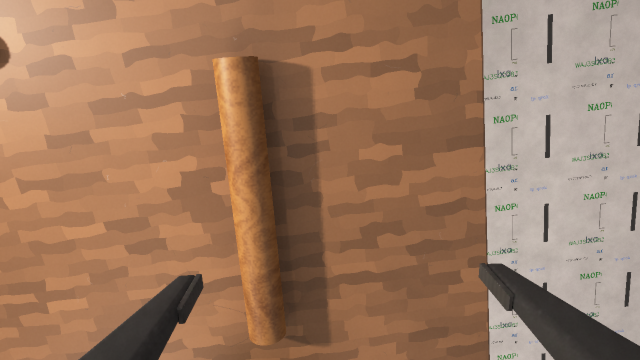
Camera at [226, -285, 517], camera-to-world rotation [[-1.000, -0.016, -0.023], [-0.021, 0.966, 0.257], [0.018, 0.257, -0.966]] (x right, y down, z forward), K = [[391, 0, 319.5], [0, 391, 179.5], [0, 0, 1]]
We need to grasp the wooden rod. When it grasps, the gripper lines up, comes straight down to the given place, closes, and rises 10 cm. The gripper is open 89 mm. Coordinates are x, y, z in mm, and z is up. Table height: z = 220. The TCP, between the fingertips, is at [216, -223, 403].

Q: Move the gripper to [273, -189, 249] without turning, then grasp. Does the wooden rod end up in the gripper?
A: No.

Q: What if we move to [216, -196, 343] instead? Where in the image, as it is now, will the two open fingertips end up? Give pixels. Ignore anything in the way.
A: [239, 268] and [420, 261]

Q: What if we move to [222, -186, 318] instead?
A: [237, 263] and [396, 257]
